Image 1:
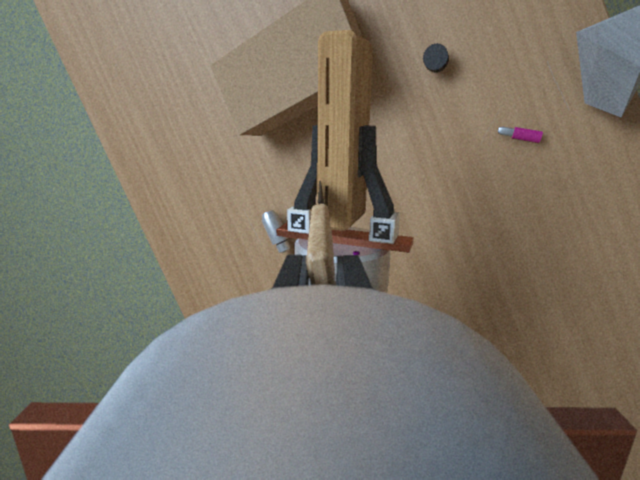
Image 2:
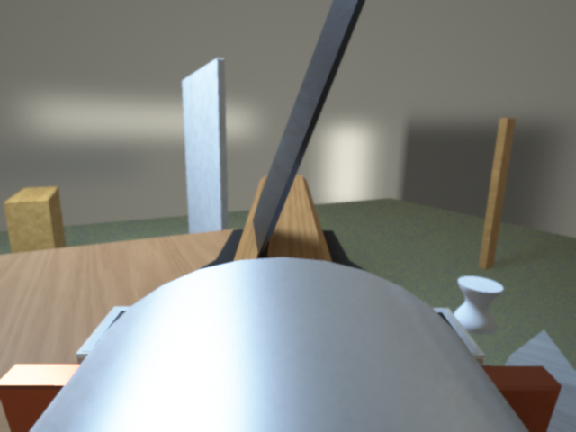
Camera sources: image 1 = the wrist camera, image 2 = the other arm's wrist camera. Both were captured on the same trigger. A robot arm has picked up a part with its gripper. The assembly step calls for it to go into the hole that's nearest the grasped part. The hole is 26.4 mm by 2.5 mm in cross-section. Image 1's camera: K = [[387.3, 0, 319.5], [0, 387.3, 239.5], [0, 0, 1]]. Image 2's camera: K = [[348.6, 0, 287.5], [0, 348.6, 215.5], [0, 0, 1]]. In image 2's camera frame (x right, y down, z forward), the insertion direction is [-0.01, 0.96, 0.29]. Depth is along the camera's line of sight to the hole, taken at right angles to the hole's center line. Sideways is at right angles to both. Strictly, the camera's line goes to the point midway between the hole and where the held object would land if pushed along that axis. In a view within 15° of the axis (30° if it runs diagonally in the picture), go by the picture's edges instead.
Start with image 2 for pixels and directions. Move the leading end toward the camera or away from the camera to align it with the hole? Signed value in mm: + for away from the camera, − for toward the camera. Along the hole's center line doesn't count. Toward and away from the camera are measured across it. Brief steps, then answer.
Image 2: leading end at (256, 236), hole at (263, 246)
Image 1: leading end at (322, 197), hole at (326, 204)
Let g be the gap along the axis, d the offset away from image 2's camera, and s the offset to the right in image 2
s ≈ -1.9 mm
In image 2 it looks 2.7 mm out along the axis: 0.93 g + 0.38 d = 2.7
In image 1 it looks -5.3 mm across the axis (down is positive): -0.85 d + 0.52 s = -5.3
Solving: g = 0.8 mm, d = 5.1 mm
=> -5.1
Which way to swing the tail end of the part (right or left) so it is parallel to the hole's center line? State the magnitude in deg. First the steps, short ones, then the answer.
Leading end at (256, 236)
50 mm back along its center line: (330, 44)
If it were straight, that would be at (253, 27)
The difference has a component of 76.8 px right
At about 4.4 px/mm, that's 76.8 / 4.4 = 17.5 mm
Its tail end leans asin(17.5 / 50) = 20° that way, so its leading end points left
=> left, 20°
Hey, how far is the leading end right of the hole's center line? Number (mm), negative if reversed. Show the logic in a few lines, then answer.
Leading end at (256, 236), hole at (263, 246)
Gap along the axis ≈ 0.9 mm
Pushed straight in, it lands at (256, 239)
Its miss has a component of 7.2 px left
Scale that way ≈ 3.85 px/mm
Offset = 7.2 / 3.85 = 1.9 mm
=> -1.9
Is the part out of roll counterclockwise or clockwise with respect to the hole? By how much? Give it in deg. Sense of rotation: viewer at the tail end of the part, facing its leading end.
counterclockwise, 9°
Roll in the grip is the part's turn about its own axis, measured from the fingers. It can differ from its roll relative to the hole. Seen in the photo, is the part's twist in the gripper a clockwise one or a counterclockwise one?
It's a counterclockwise twist.
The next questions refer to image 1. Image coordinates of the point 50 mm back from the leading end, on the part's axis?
(322, 217)
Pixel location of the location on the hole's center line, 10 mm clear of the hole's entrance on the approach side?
(321, 208)
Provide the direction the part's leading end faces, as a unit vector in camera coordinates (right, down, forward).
[0.01, -0.32, 0.95]
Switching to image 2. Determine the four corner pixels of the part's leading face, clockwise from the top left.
(252, 220), (255, 221), (261, 256), (258, 255)
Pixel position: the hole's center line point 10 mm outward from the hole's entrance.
(263, 208)
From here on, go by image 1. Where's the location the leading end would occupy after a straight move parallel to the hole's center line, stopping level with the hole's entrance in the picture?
(323, 197)
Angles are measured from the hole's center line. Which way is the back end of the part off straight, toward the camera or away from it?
Toward the camera, by 17°.
